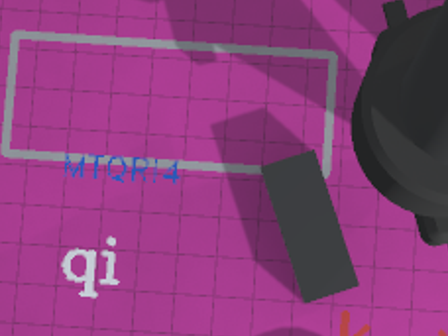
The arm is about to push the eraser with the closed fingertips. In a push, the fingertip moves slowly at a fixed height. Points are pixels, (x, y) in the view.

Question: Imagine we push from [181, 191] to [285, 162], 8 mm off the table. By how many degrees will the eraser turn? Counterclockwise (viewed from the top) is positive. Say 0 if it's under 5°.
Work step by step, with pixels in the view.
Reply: In the view, it goes mostly right.
The center of mass is at [309, 226].
The push's line passes above the center of mass.
Pushing right, above the center of mass, turns it clockwise.
Answer: -21
